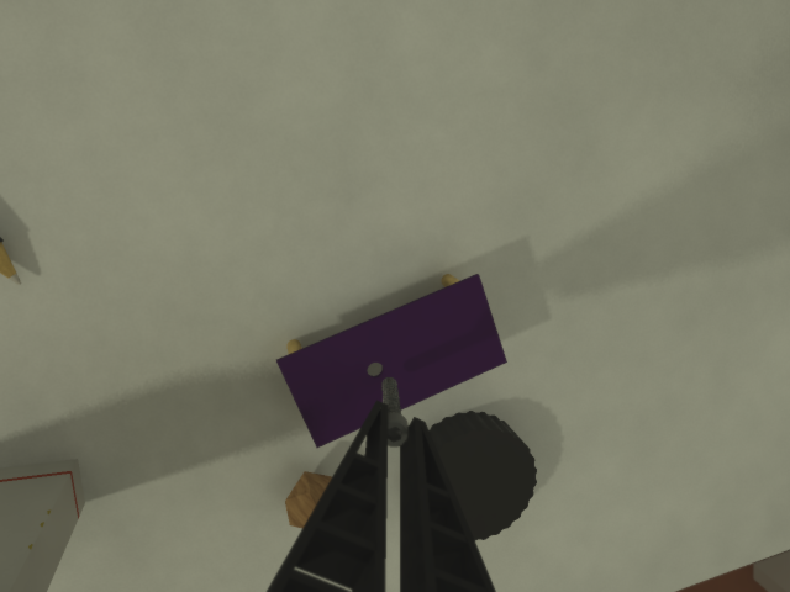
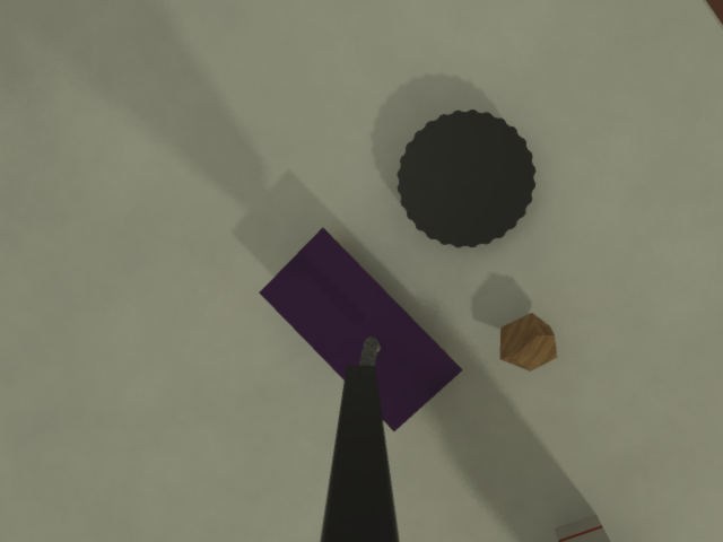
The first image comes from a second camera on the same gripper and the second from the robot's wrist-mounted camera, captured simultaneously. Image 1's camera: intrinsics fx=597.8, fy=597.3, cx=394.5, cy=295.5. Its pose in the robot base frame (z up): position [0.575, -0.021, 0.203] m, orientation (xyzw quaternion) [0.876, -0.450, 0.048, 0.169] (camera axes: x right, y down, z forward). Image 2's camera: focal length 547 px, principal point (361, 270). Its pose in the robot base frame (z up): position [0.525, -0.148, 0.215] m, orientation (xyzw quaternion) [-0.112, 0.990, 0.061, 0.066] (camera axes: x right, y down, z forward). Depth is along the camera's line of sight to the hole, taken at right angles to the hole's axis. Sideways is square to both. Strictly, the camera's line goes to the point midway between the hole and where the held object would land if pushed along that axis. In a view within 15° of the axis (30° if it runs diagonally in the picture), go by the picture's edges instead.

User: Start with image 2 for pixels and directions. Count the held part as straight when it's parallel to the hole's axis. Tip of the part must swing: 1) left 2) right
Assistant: 2
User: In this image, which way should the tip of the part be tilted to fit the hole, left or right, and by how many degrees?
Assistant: Right, 7 degrees
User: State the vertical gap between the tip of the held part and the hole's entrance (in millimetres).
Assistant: 7.9 mm
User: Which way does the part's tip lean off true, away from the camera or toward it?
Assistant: Toward
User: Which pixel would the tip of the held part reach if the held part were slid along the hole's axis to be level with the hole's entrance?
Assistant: (374, 338)
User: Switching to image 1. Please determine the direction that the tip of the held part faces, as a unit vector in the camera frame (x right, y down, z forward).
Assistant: [-0.04, -0.21, 0.98]
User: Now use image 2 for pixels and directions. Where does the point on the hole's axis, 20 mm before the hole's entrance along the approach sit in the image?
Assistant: (365, 362)
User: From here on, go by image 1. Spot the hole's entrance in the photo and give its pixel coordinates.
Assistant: (375, 370)
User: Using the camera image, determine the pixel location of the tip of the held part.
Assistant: (389, 384)
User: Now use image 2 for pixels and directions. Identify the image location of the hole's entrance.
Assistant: (372, 347)
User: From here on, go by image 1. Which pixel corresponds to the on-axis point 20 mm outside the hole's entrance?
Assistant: (389, 394)
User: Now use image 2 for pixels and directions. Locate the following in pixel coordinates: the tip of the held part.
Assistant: (371, 343)
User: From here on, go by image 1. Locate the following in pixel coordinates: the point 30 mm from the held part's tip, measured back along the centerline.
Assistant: (393, 423)
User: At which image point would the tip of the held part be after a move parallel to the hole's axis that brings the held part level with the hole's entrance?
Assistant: (384, 374)
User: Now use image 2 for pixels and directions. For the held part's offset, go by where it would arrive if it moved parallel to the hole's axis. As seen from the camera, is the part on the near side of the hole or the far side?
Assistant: near
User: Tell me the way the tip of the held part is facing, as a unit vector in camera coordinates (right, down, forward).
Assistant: [0.11, -0.30, 0.95]
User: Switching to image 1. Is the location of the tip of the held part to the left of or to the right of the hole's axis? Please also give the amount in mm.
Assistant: right, 1.8 mm
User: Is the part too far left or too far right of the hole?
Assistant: right
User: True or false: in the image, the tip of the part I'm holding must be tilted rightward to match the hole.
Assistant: False
